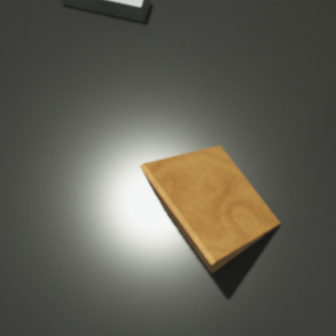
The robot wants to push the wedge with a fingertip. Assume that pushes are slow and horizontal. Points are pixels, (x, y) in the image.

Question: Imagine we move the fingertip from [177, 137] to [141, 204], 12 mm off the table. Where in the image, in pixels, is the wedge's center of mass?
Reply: [205, 208]

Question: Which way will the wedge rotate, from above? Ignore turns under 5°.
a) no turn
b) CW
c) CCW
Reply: c
